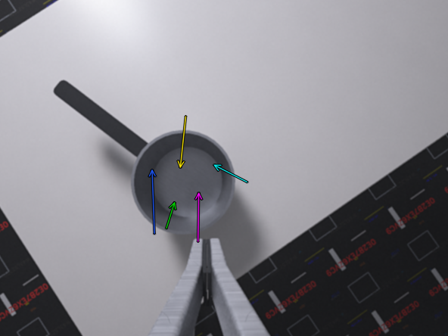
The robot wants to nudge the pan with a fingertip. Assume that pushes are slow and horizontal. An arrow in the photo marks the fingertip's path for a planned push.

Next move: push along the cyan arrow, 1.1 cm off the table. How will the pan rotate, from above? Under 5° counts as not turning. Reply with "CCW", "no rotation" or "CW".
CCW
